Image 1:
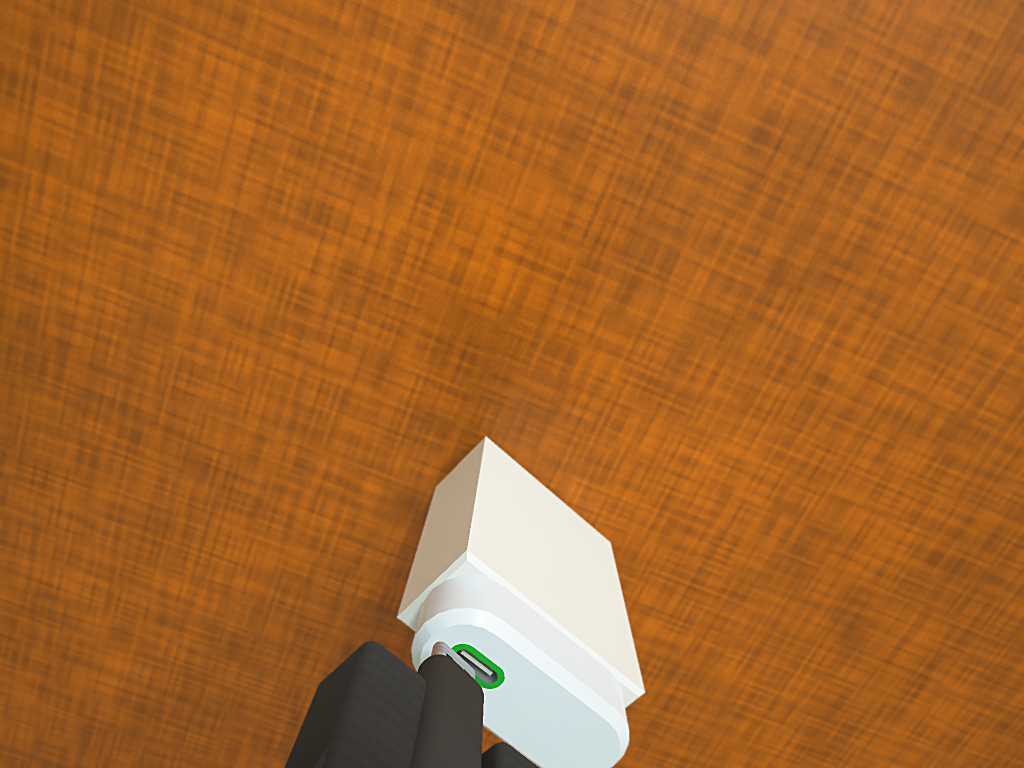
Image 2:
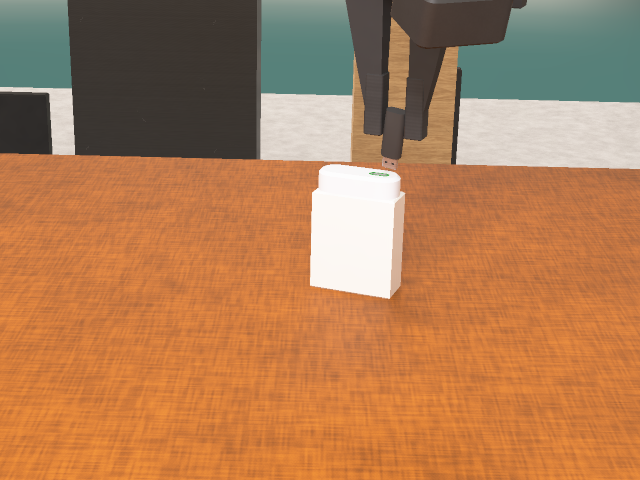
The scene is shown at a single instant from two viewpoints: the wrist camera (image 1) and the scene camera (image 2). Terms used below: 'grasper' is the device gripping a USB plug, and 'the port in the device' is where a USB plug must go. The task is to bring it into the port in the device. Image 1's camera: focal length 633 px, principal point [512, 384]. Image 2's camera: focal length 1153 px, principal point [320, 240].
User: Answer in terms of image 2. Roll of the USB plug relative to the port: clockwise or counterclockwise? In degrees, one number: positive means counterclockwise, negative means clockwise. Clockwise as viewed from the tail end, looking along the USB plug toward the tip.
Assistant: -2
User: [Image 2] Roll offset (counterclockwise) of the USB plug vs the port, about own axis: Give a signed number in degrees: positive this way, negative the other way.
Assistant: -2
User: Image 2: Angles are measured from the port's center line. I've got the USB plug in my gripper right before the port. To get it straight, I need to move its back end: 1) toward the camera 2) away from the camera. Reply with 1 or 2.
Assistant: 2
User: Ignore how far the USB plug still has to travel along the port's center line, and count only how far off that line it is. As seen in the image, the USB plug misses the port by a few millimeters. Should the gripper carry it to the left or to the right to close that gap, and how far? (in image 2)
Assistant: To the left, 5.1 mm
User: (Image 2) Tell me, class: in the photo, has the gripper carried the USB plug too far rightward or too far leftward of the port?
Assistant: It has carried it too far rightward.
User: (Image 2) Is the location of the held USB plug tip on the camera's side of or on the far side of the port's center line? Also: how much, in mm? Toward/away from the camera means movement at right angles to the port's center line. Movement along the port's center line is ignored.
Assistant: 3.6 mm to the camera's side
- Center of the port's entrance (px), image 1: [476, 666]
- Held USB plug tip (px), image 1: [454, 660]
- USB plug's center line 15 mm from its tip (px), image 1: [446, 716]
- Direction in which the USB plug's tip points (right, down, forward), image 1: [-0.02, -0.06, 1.00]
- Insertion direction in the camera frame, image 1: [0.02, -0.30, 0.95]
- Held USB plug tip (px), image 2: [389, 167]
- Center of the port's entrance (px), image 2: [379, 174]
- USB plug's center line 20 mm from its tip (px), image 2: [393, 133]
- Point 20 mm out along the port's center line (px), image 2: [380, 137]
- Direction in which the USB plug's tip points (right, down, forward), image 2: [-0.08, 0.82, 0.56]
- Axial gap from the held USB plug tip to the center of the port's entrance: 5.0 mm
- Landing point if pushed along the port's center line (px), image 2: [389, 176]
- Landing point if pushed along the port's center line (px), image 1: [457, 638]
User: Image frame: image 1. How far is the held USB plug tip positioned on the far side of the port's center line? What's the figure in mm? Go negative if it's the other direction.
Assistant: -5.1
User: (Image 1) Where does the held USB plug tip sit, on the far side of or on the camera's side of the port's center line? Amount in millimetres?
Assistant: 5.1 mm to the camera's side
